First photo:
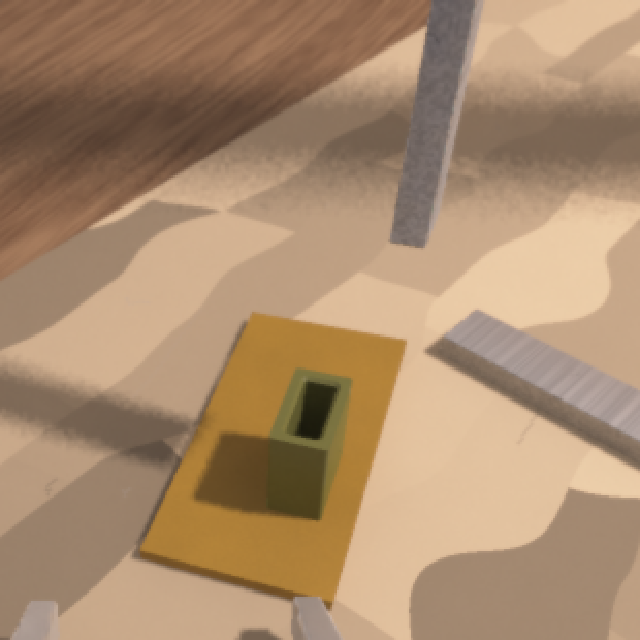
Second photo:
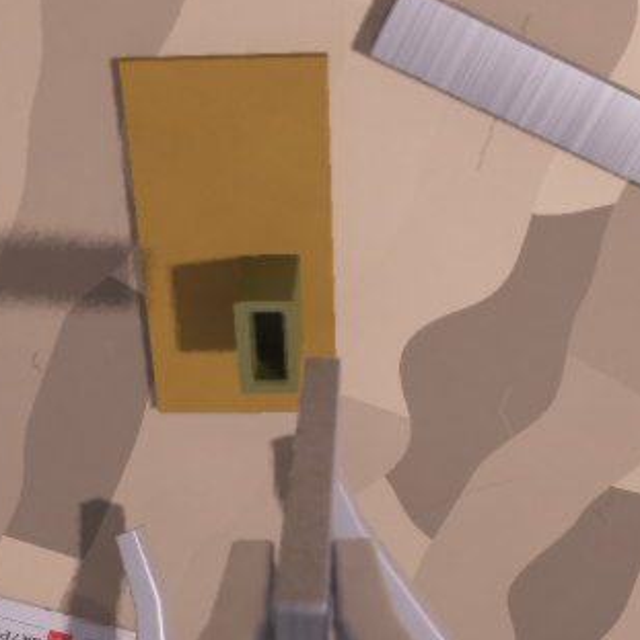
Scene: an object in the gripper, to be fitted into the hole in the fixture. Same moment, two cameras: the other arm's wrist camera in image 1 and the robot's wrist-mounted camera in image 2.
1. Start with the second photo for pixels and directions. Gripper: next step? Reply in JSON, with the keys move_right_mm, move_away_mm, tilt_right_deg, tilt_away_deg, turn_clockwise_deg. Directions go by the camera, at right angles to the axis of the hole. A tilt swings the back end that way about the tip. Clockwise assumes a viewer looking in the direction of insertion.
{"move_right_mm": -12.3, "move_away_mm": 13.0, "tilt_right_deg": 1, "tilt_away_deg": 9, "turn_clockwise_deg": -1}
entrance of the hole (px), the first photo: [311, 407]
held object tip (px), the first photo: [414, 228]
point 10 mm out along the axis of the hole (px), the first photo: [315, 373]
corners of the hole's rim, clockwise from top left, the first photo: [305, 377], [337, 384], [319, 438], [284, 431]
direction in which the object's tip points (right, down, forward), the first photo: [0.01, 0.74, 0.67]
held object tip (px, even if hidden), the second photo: [323, 397]
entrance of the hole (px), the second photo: [266, 348]
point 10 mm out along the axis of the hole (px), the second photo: [263, 371]
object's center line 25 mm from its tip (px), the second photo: [318, 453]
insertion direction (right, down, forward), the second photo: [0.04, -0.49, 0.87]
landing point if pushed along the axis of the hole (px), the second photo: [328, 301]
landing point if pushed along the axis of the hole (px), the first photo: [385, 385]
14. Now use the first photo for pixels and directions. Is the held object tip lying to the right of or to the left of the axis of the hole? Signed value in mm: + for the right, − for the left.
15.2
